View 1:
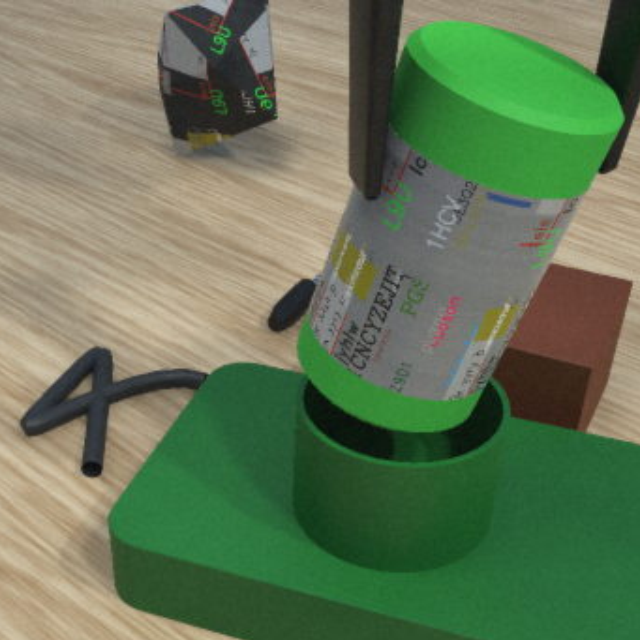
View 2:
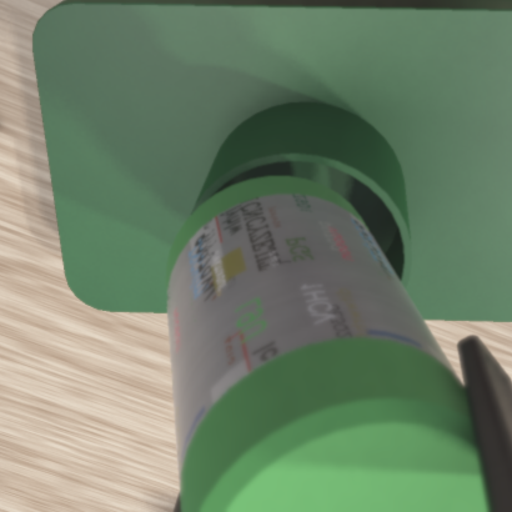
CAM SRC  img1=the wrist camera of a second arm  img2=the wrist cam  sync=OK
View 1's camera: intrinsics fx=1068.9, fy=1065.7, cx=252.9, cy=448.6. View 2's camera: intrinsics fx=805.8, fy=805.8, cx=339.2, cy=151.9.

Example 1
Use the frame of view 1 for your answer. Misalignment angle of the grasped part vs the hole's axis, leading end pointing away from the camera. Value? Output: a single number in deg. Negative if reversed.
1

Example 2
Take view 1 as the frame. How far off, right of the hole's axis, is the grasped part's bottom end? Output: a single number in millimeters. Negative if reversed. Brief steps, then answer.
Leading end at (383, 375), hole at (402, 400)
Gap along the axis ≈ 5.4 mm
Pushed straight in, it lands at (382, 394)
Its miss has a component of 21.2 px left
Scale that way ≈ 4.26 px/mm
Offset = 21.2 / 4.26 = 5.0 mm
=> -5.0

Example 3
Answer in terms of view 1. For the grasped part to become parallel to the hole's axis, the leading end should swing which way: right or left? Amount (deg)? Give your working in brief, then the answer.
Leading end at (383, 375)
50 mm back along its center line: (466, 188)
If it were straight, that would be at (403, 174)
The difference has a component of 64.6 px right
At about 4.92 px/mm, that's 64.6 / 4.92 = 13.1 mm
Its back end leans asin(13.1 / 50) = 15° that way, so its leading end points left
=> 15 deg right

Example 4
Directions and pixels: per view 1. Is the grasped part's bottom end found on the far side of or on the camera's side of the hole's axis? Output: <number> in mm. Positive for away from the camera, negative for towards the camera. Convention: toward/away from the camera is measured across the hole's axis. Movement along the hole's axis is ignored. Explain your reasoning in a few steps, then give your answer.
View 1: leading end at (383, 375), hole at (402, 400)
View 2: leading end at (270, 268), hole at (297, 259)
Let g be the gap along the axis, d the offset away from view 1's camera, and s the offset to the right in view 1
s ≈ -5.0 mm
In view 1 it looks 5.4 mm out along the axis: 0.82 g + 0.58 d + 0.01 s = 5.4
In view 2 it looks 2.7 mm out along the axis: 0.51 g - 0.81 d - 0.28 s = 2.7
Solving: g = 5.4 mm, d = 1.8 mm
=> 1.8
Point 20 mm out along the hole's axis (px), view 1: (410, 328)
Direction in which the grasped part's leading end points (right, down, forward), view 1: [-0.26, 0.73, 0.64]
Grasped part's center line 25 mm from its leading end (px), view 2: (291, 332)
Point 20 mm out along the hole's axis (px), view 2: (289, 311)
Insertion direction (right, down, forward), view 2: [0.03, -0.39, 0.92]
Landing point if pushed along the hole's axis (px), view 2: (273, 255)
